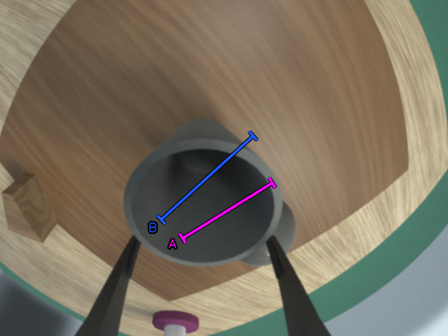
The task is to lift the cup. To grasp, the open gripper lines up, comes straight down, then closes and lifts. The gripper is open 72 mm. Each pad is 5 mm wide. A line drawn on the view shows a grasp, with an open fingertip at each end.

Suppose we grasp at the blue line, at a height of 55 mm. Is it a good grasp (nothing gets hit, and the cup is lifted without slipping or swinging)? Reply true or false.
true
